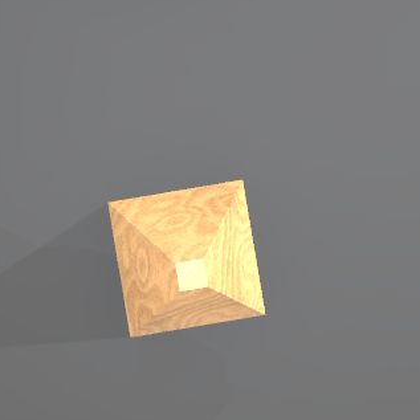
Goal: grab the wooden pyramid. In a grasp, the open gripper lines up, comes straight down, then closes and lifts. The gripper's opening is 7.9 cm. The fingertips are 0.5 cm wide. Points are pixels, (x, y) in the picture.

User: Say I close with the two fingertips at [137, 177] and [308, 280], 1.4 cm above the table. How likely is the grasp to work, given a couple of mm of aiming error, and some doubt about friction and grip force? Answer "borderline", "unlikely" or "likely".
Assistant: unlikely
